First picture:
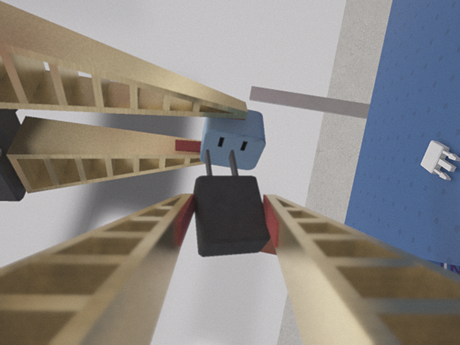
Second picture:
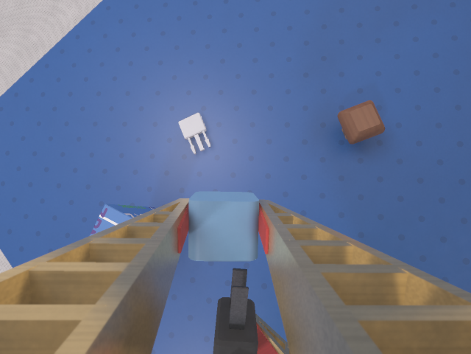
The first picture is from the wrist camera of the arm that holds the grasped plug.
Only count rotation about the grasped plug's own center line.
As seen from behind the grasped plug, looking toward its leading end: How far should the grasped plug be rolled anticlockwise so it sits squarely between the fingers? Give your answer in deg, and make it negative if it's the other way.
+11
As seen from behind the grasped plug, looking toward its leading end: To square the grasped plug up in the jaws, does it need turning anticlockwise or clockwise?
Anticlockwise
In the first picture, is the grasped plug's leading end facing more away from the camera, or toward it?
Away
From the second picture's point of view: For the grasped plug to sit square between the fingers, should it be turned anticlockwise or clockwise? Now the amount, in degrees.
11° clockwise
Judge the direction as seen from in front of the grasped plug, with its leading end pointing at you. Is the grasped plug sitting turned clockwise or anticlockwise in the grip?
Anticlockwise
